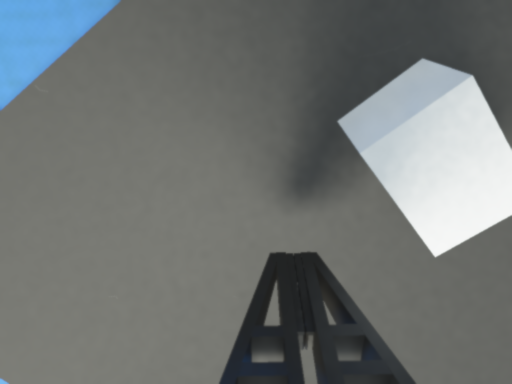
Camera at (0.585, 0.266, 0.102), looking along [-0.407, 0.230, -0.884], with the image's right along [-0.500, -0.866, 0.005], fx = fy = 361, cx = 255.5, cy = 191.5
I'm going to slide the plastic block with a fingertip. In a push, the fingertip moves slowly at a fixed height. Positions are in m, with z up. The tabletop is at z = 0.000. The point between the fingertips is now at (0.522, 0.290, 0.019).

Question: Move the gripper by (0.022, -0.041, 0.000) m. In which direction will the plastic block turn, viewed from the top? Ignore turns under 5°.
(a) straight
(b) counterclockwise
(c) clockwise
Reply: c
